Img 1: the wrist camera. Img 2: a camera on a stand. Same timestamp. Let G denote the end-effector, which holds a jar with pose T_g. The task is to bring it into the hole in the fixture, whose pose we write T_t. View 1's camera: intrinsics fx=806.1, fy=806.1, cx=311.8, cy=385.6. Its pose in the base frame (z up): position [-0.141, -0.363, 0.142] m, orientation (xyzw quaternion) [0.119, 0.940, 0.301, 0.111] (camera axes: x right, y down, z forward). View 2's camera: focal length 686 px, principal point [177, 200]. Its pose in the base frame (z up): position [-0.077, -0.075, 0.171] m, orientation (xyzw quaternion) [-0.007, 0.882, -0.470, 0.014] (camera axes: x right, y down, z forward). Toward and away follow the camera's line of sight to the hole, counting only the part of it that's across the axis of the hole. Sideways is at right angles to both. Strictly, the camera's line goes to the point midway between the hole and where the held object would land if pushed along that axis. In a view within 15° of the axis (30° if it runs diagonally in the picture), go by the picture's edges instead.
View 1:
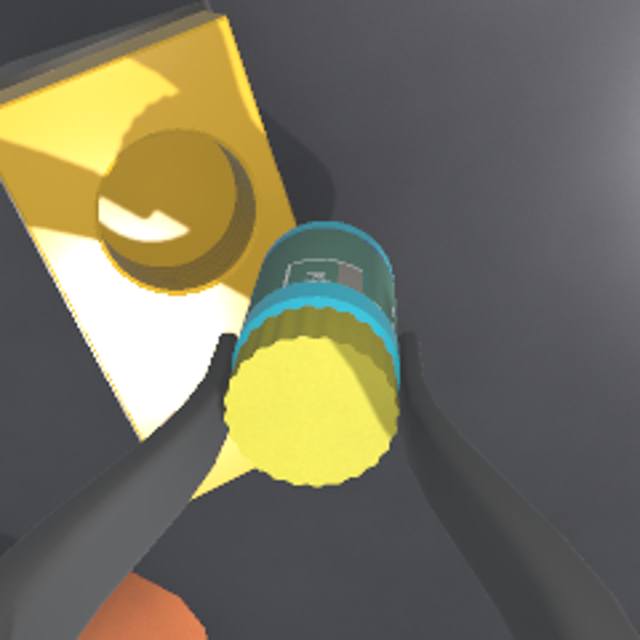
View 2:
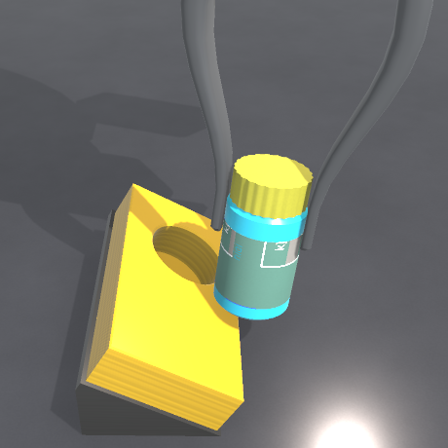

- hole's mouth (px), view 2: [188, 252]
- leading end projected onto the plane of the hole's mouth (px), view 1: [313, 271]
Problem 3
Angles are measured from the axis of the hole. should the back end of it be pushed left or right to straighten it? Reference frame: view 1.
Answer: right
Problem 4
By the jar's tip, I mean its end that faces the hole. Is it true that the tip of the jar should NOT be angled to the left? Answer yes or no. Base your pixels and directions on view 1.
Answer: no
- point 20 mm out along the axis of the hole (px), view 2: [212, 219]
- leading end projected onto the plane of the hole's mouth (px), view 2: [239, 313]
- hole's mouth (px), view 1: [180, 216]
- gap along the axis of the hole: 8.5 mm
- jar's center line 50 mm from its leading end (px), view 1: [313, 391]
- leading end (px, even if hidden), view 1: [326, 282]
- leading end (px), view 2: [250, 299]
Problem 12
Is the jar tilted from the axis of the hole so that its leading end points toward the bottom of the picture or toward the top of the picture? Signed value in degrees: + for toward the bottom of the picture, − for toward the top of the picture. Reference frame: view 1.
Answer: -1
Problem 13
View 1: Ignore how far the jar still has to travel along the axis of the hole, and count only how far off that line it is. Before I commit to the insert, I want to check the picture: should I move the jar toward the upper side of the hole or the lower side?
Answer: Move it toward the upper side in the picture.
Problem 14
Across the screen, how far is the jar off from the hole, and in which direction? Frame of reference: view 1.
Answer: 30.3 mm to the right
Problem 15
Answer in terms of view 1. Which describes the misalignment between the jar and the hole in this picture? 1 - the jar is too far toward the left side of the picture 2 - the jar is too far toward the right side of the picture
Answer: 2
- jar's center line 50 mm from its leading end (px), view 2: [269, 189]
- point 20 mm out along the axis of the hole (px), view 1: [203, 243]
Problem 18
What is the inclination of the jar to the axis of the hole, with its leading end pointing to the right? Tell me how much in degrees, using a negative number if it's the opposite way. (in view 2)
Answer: 24
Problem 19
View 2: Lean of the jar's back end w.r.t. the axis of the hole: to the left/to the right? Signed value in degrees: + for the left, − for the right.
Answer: 24
